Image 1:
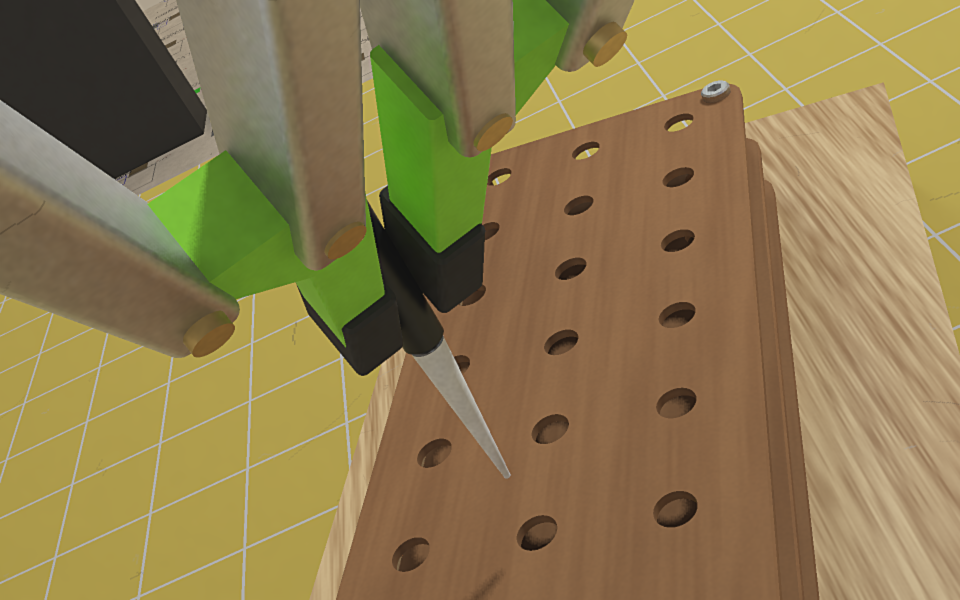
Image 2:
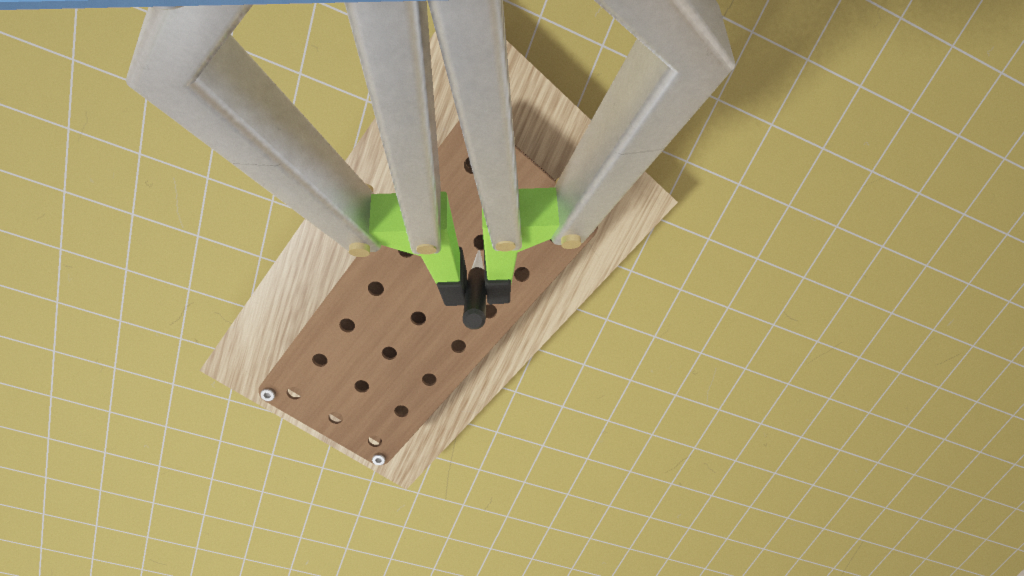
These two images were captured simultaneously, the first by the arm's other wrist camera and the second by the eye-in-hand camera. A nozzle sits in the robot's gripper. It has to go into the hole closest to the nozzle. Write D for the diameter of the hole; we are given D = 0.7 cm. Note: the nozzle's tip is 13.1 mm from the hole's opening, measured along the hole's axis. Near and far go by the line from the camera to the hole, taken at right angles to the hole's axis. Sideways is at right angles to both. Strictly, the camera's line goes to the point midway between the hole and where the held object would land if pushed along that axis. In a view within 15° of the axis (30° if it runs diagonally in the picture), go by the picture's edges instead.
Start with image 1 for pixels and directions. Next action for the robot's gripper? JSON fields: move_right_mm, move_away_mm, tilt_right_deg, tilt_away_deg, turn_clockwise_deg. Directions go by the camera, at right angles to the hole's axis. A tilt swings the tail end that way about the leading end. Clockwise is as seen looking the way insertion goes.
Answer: {"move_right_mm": -0.7, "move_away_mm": -0.3, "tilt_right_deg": 0, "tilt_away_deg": 0, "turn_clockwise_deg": 0}

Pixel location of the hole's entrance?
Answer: (536, 532)

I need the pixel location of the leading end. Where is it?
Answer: (507, 475)

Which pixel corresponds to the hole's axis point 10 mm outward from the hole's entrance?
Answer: (512, 492)

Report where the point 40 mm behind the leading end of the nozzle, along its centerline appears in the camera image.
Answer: (389, 282)

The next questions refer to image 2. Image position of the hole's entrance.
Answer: (481, 242)

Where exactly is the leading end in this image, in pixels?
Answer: (479, 251)

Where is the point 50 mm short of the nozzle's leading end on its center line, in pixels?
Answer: (475, 298)

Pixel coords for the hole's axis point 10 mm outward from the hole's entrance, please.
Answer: (481, 249)

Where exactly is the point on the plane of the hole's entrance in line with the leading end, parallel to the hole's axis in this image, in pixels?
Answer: (479, 243)

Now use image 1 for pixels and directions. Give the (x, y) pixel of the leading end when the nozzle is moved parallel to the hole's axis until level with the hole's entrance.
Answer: (539, 529)

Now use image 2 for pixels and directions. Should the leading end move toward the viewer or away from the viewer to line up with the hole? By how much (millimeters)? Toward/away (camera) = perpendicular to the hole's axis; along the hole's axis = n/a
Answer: 0 mm
